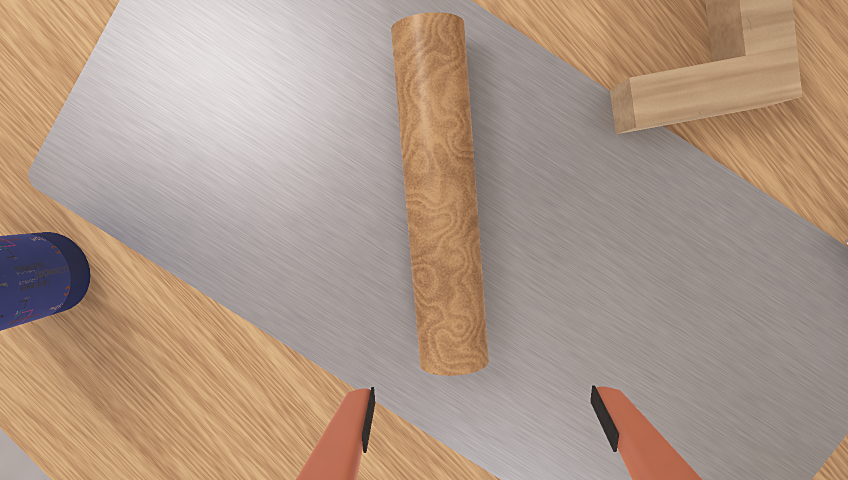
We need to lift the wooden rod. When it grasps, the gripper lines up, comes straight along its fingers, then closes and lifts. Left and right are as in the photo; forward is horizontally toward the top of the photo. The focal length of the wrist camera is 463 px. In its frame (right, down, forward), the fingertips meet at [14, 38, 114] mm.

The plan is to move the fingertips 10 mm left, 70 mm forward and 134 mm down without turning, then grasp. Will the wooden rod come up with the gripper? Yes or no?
Yes

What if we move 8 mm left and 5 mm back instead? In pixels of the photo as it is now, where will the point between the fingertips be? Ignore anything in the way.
[450, 412]
